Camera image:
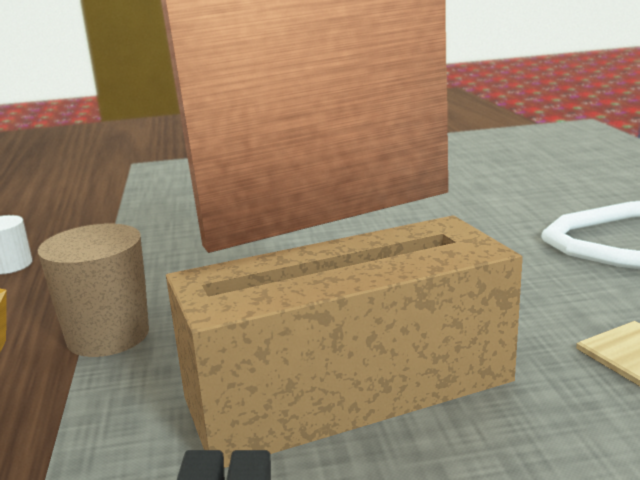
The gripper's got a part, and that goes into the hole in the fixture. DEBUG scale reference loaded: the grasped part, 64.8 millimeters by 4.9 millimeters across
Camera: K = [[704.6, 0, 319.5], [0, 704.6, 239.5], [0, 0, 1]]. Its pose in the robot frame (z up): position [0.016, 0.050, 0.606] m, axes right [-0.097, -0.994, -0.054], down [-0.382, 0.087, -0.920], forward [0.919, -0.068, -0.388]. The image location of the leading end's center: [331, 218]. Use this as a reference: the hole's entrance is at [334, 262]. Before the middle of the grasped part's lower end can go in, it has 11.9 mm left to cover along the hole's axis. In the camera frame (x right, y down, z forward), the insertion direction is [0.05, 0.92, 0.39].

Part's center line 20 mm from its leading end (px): [325, 139]
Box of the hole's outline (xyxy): [201, 233, 456, 296]
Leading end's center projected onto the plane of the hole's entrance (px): [334, 261]
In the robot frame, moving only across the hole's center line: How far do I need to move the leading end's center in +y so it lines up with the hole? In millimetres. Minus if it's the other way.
0.0
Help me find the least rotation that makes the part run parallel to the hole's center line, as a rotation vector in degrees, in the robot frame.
[2, 1, 0]
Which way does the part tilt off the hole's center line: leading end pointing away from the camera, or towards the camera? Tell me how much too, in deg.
1 degree away
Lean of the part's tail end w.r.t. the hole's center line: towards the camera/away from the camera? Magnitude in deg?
1 degree towards
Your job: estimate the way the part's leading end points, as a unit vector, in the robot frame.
[0.01, -0.03, -1.00]
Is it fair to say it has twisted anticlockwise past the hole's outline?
Yes
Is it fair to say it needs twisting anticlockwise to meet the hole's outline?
No
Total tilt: 2 degrees
